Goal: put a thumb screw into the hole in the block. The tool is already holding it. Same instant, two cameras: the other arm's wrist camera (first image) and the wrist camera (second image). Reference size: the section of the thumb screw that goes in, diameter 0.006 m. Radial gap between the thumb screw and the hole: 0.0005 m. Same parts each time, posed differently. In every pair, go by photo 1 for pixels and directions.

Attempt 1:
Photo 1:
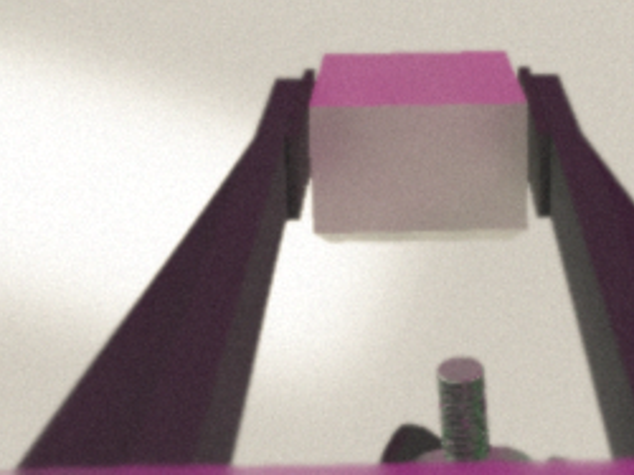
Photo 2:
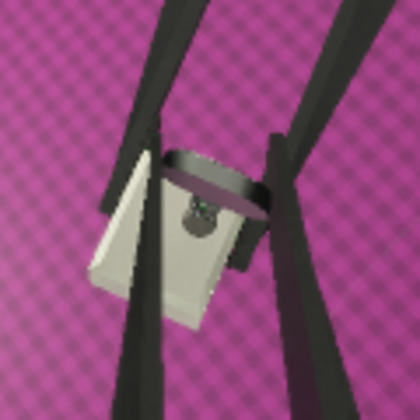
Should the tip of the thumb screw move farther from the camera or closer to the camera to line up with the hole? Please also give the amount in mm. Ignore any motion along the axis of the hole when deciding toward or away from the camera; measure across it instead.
1.7 mm closer

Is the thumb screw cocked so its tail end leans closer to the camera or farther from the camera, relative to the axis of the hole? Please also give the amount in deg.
4 degrees farther

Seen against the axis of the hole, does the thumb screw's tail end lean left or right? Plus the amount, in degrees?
4 degrees right
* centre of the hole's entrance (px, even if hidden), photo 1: [453, 216]

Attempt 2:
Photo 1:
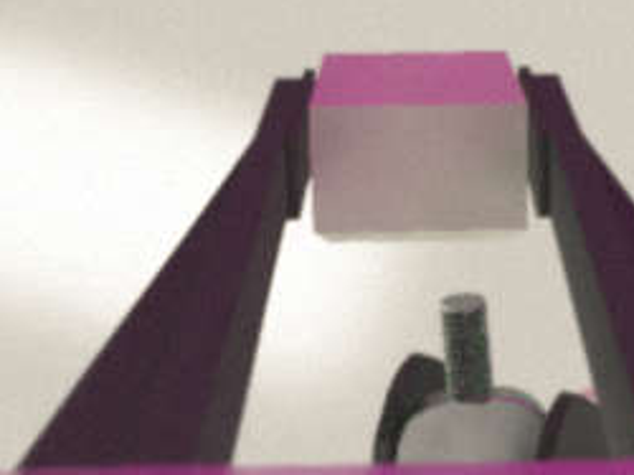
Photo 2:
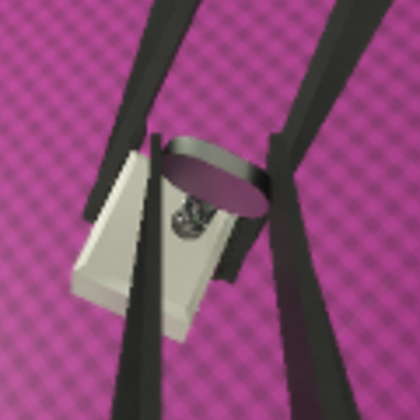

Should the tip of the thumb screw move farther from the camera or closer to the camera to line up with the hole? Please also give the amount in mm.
3.2 mm closer

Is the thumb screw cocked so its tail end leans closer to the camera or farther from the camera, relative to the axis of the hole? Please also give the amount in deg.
4 degrees closer

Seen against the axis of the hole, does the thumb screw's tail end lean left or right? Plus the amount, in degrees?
4 degrees right
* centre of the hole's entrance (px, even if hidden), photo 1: [453, 216]

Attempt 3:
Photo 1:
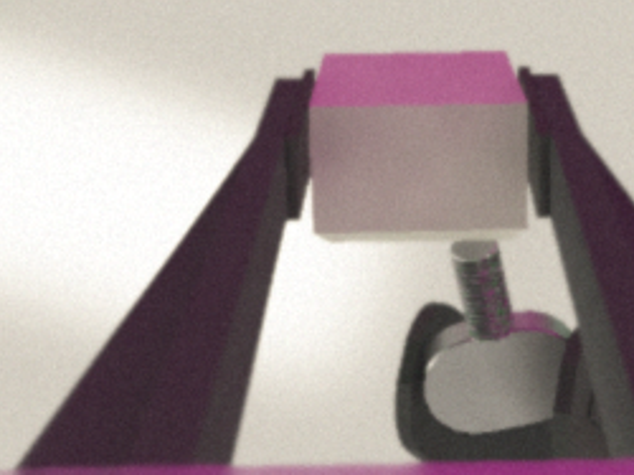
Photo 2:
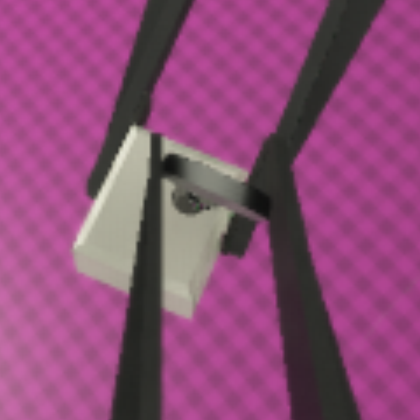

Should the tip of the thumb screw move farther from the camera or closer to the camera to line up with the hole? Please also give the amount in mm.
0.3 mm farther

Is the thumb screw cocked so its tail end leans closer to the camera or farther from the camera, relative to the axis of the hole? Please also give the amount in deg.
13 degrees farther

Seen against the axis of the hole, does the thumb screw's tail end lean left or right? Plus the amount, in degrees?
10 degrees right
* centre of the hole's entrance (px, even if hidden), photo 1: [453, 216]

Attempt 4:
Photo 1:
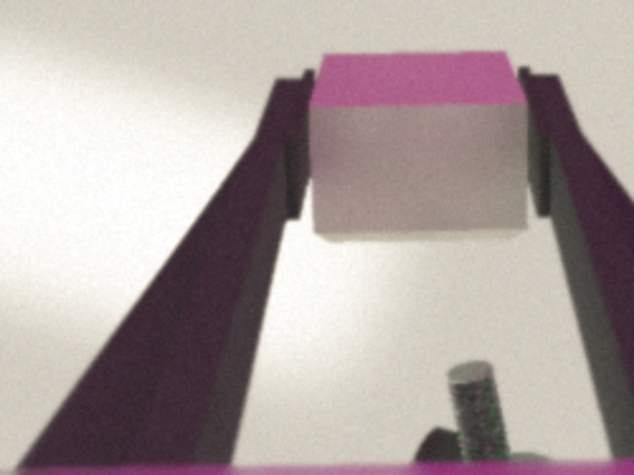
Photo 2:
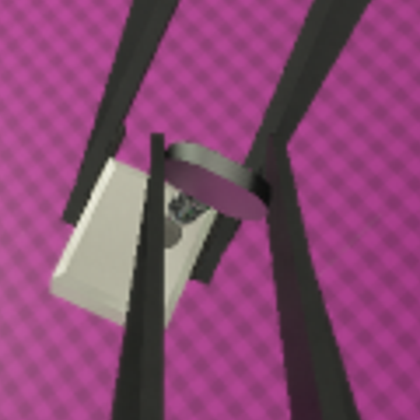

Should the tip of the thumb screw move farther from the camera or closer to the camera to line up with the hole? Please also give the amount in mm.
0.2 mm farther

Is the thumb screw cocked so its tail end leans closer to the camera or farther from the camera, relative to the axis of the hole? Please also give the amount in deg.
5 degrees closer

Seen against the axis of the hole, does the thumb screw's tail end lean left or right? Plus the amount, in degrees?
11 degrees right
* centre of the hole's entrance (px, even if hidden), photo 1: [453, 216]

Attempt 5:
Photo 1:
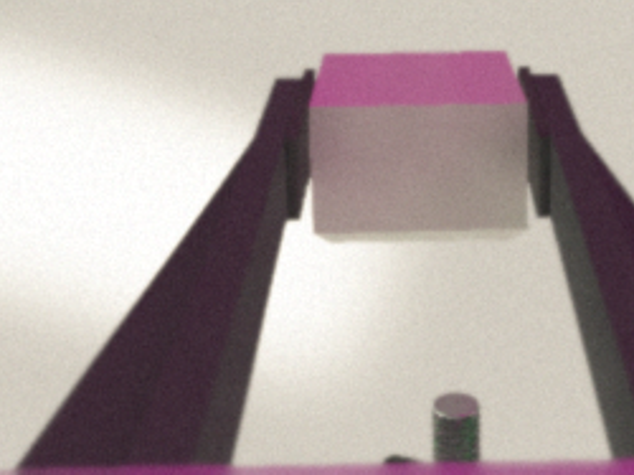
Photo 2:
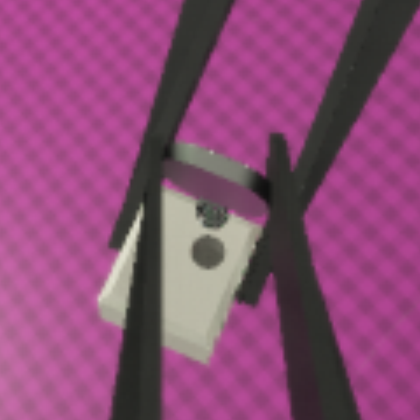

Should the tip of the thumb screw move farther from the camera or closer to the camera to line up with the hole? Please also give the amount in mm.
0.0 mm

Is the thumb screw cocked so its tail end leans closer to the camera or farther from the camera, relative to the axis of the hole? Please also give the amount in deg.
0 degrees

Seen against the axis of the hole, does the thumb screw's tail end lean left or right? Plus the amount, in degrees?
0 degrees
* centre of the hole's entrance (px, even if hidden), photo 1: [453, 216]

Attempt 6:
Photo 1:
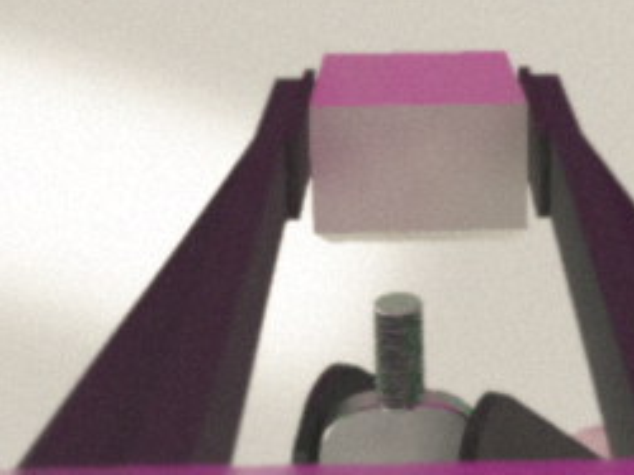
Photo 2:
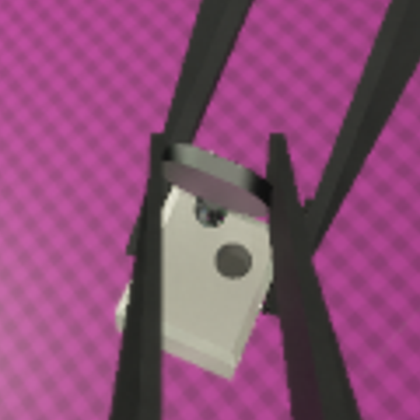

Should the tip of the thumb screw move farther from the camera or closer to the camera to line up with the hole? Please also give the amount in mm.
4.4 mm farther

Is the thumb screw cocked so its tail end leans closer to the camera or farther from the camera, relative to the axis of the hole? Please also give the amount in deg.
1 degree farther

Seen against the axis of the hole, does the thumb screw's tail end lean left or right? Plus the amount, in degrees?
1 degree right
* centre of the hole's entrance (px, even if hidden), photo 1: [453, 216]
